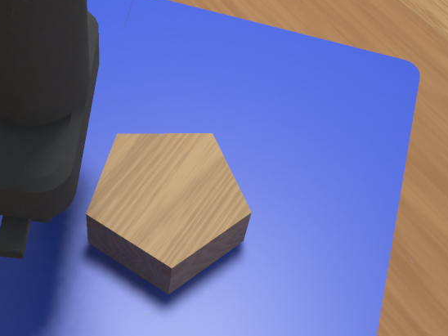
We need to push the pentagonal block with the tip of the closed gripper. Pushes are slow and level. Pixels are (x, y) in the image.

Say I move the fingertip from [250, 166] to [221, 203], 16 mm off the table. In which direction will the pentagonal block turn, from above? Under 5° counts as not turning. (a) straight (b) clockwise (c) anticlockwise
b
